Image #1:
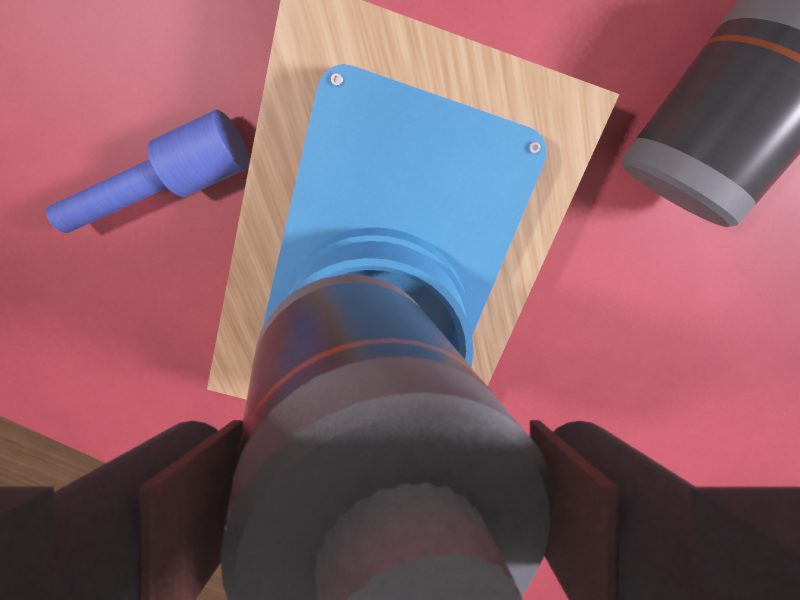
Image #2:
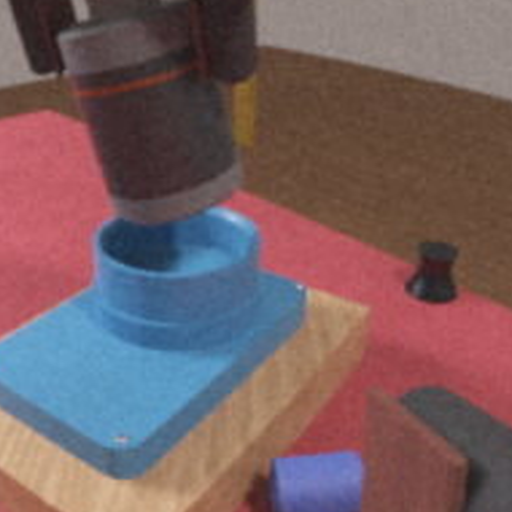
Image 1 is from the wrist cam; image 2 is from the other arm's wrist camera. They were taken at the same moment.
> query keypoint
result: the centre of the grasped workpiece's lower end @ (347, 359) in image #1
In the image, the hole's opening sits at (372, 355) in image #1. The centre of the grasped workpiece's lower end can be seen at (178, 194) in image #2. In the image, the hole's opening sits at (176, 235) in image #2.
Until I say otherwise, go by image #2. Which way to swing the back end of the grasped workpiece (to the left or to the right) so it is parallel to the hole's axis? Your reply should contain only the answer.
right

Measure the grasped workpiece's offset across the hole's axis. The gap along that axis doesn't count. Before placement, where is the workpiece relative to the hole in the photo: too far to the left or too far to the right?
It's too far to the right.

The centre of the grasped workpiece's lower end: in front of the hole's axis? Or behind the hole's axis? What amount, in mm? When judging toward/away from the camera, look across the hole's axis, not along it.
in front, 12.6 mm

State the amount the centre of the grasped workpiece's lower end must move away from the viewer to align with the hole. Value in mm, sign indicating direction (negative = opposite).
12.6
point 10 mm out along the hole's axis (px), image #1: (370, 370)
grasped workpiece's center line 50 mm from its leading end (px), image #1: (379, 472)
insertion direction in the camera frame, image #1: [0.00, -0.38, 0.92]
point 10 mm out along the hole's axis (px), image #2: (176, 212)
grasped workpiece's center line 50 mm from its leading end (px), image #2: (141, 64)
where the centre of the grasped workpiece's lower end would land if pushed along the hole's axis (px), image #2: (179, 250)
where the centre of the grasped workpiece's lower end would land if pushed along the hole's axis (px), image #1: (354, 323)
